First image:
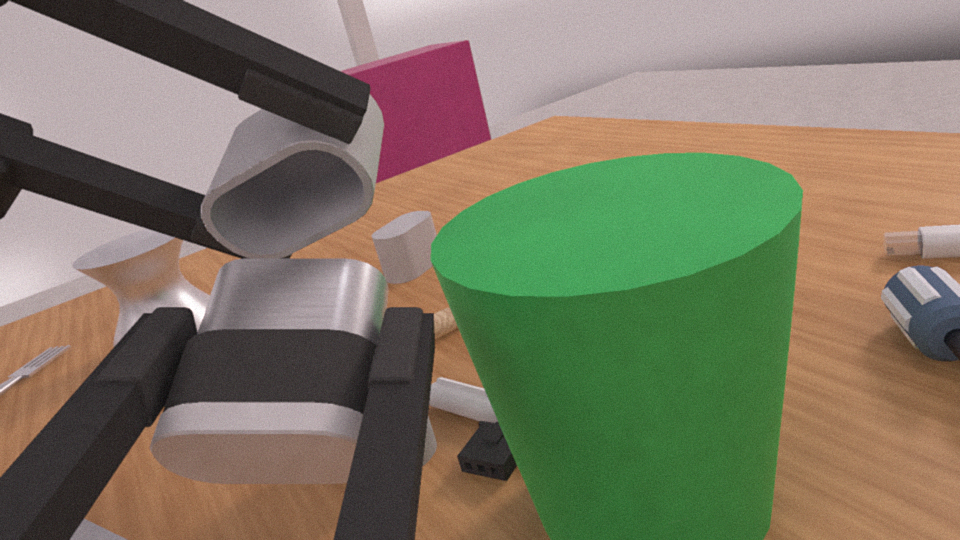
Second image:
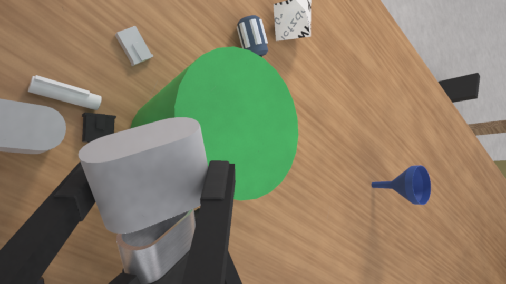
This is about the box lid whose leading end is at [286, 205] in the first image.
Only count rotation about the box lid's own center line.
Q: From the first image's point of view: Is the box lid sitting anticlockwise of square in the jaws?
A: No
